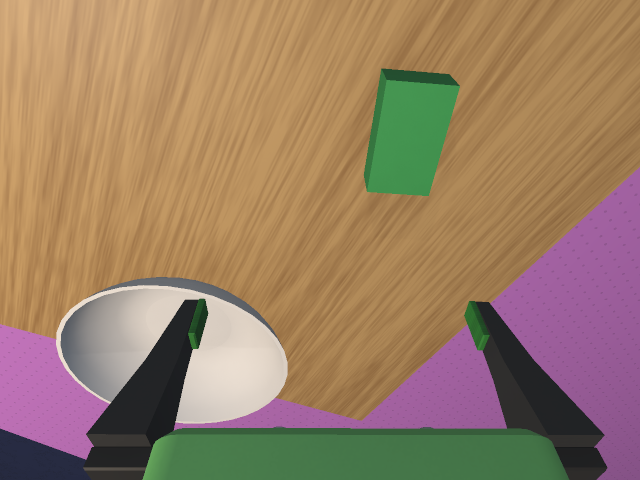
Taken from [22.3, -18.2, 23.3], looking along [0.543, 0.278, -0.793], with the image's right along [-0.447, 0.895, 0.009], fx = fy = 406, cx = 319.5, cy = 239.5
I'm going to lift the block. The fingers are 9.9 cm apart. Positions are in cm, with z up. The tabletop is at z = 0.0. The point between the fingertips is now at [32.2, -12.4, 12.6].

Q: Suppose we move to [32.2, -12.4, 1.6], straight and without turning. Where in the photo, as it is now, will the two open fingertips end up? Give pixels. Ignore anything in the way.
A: [246, 169] and [412, 171]

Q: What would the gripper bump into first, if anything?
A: The block

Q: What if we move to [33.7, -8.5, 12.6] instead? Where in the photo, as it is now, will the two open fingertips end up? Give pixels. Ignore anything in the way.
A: [284, 355] and [514, 357]

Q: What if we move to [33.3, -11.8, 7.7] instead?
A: [232, 250] and [431, 252]

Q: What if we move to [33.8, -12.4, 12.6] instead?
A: [195, 330] and [441, 331]
